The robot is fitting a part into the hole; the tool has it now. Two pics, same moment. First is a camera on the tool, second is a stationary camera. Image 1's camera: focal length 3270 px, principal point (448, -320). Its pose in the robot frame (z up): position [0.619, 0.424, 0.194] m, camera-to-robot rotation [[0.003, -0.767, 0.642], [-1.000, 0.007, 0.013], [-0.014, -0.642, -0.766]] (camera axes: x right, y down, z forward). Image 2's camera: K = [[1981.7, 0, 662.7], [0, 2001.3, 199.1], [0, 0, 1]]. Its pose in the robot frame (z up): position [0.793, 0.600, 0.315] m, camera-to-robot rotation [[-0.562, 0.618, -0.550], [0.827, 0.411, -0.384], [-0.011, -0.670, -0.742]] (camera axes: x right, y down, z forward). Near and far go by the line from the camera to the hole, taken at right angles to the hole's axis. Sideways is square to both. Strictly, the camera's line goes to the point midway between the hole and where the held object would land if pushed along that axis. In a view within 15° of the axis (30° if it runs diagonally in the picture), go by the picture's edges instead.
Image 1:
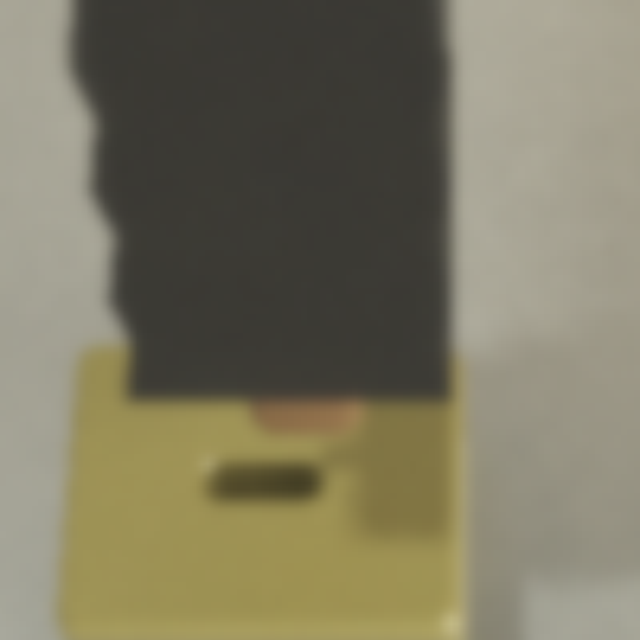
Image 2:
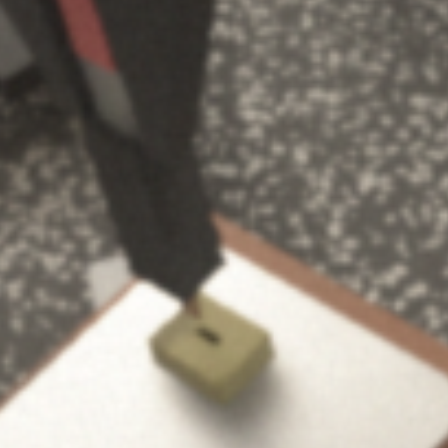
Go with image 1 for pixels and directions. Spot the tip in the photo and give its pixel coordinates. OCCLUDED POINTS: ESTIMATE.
(306, 426)
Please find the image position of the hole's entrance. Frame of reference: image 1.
(263, 479)
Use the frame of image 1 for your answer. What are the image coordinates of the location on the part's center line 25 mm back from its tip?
(275, 60)
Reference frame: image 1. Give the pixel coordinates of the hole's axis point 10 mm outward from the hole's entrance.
(247, 356)
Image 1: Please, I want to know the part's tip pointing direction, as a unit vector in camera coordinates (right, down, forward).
[0.01, 0.65, 0.76]
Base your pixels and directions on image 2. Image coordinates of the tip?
(193, 314)
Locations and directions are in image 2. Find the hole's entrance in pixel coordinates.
(208, 335)
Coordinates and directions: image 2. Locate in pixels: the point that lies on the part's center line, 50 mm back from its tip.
(119, 80)
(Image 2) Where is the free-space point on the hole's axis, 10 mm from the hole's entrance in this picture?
(196, 294)
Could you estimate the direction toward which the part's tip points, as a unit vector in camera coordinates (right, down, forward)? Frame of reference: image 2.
[0.02, 0.67, 0.75]
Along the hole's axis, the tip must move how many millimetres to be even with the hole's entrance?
4.0 mm
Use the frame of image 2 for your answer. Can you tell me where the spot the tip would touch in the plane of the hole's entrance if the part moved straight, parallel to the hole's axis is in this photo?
(198, 331)
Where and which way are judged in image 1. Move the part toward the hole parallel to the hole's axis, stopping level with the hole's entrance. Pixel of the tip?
(311, 473)
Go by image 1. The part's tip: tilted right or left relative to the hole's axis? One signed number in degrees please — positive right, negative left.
-0.4
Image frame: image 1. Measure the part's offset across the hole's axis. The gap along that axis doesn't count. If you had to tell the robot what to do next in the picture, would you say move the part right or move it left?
I'd say move it left.
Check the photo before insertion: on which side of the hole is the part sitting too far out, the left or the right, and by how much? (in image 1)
The right, 1.9 mm
